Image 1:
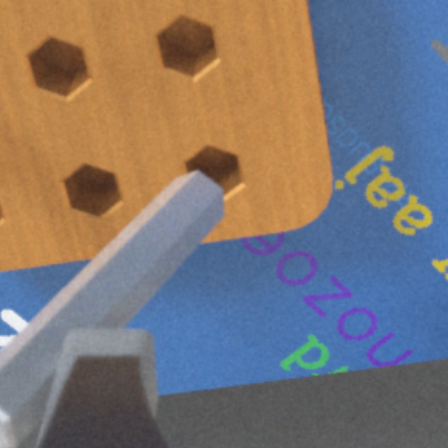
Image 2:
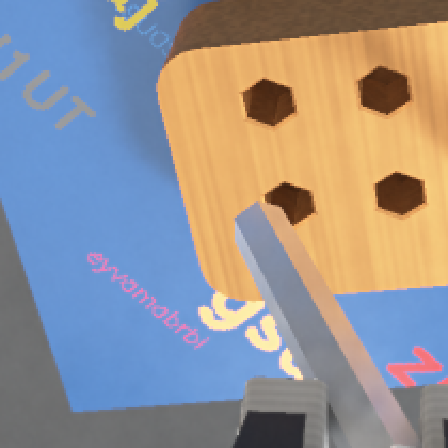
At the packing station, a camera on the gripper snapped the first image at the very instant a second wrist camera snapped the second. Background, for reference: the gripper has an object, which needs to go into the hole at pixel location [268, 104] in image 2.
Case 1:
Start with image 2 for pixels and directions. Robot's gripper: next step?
Tilt the object's back end 23° to the left and 8° away from the viewer, pivoting on its tip. Twist it 9° anticlockwise, as seen from its back end. Shift the object 1.6 mm to the left and 6.1 mm toward the viewer. Then push it straight in.
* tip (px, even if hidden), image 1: (201, 195)
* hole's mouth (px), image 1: (213, 174)
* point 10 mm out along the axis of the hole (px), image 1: (210, 211)
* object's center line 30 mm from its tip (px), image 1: (56, 347)
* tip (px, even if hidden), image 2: (257, 222)
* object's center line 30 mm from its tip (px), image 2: (346, 387)
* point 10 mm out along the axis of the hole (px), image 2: (259, 145)
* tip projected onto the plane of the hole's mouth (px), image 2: (272, 142)
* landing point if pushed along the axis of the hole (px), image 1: (208, 131)
